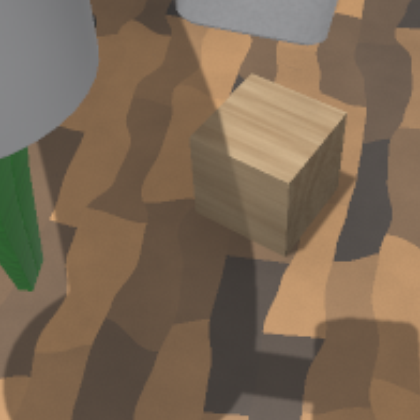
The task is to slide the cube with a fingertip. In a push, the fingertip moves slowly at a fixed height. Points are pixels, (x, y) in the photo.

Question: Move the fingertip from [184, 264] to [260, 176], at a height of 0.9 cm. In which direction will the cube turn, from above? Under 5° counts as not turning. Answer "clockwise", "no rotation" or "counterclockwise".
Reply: clockwise
